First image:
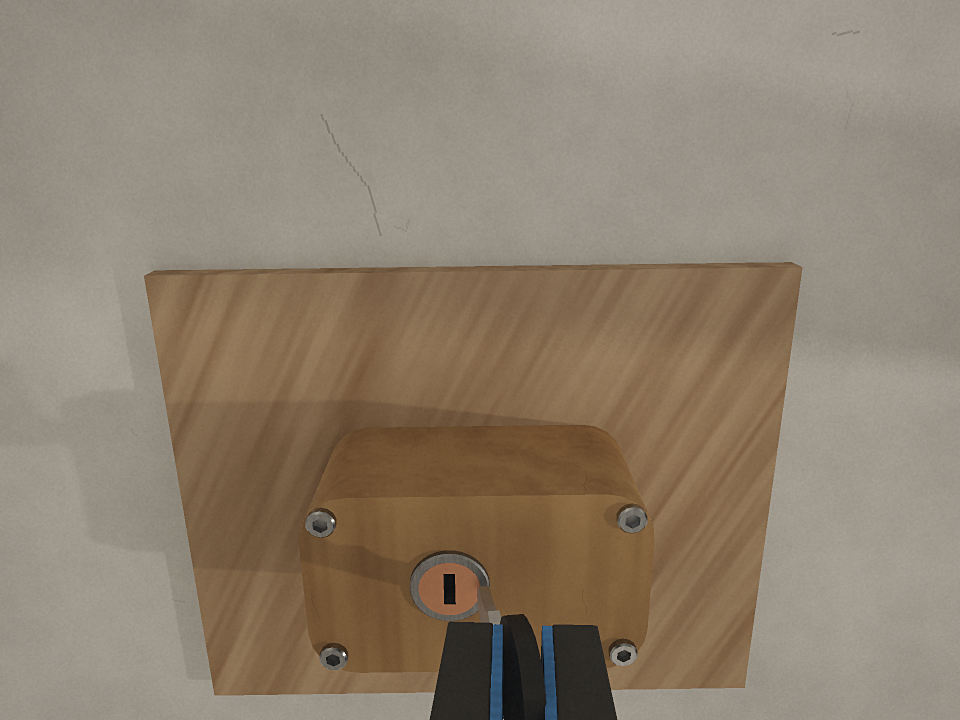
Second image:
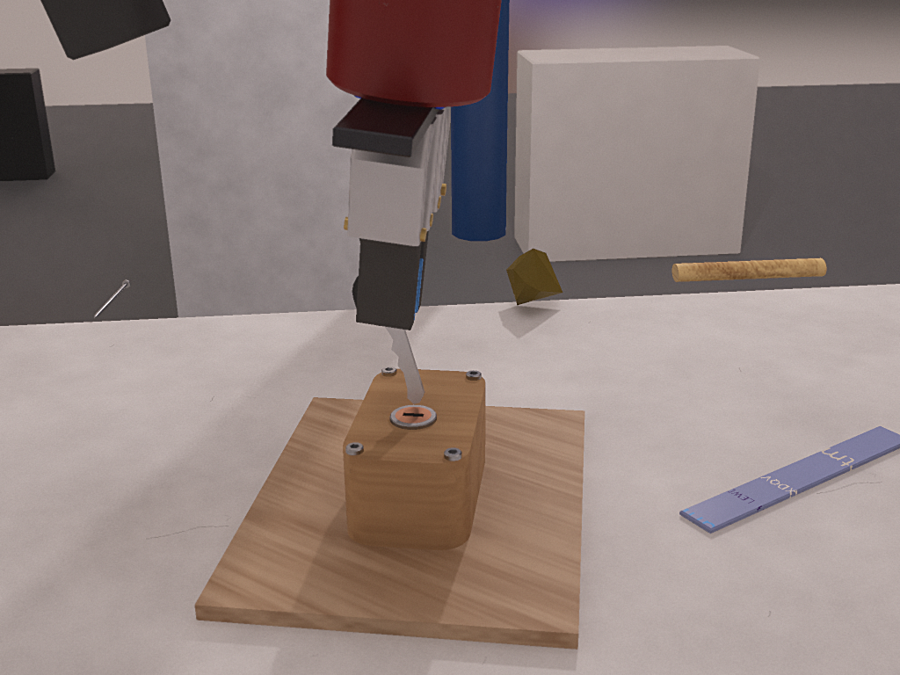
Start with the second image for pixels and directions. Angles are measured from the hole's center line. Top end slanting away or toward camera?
away
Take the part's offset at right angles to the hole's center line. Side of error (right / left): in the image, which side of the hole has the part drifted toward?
Right
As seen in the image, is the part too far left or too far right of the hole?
Too far right
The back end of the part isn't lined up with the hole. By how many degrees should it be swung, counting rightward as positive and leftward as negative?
+16°
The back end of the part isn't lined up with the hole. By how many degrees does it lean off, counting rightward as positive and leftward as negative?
-16°
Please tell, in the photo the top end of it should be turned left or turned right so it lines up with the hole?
right
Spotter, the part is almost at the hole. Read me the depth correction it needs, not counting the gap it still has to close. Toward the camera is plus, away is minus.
+7.1 mm
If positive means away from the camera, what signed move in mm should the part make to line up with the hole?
-7.1 mm
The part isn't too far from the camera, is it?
Yes, it is.
